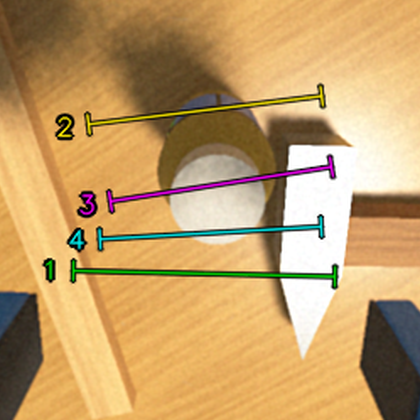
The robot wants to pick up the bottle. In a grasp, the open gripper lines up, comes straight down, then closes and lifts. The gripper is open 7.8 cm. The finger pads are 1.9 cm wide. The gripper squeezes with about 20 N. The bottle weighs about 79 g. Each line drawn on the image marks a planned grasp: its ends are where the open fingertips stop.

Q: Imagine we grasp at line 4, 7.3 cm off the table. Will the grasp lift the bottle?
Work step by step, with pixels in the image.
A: Open fingertips: (100, 239) and (321, 226)
Way in: clear.
The fingers overlap it by 2.2 cm from their tips.
They meet a corner or a slope.
That's too steep for friction to hold.
Answer: No.
